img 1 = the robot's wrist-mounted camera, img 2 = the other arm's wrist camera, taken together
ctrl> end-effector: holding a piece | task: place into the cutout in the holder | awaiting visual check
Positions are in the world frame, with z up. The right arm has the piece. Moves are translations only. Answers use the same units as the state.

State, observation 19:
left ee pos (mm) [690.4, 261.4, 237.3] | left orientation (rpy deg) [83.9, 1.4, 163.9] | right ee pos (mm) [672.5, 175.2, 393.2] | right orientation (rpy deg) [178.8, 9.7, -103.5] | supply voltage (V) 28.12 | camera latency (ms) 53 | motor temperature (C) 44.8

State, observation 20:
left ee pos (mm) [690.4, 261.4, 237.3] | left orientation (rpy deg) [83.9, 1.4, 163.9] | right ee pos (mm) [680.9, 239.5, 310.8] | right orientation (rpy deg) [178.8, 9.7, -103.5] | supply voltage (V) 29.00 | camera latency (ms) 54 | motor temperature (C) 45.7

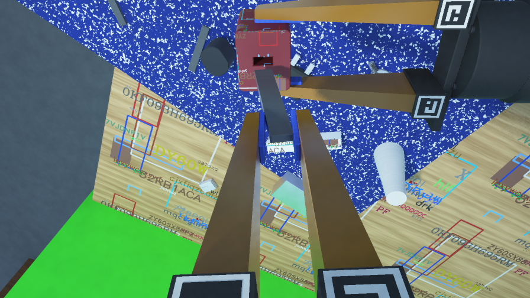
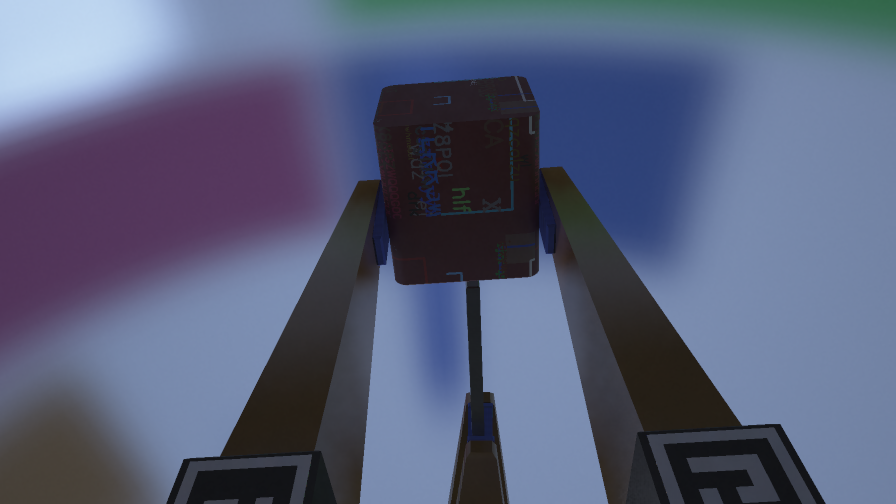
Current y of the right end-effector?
239.5
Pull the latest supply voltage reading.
29.00 V
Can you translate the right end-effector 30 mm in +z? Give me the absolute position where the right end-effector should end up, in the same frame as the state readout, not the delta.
[680.9, 239.5, 340.8]
